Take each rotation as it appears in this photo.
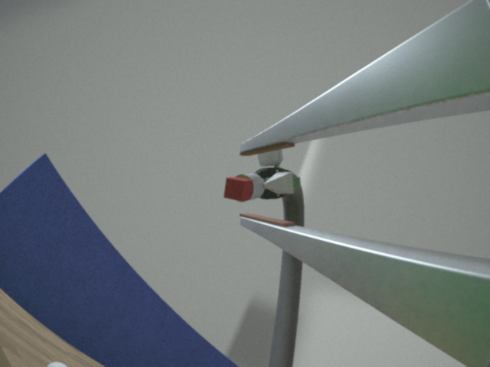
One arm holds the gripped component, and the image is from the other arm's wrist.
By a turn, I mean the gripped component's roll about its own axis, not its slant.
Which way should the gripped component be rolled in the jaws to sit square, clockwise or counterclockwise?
counterclockwise
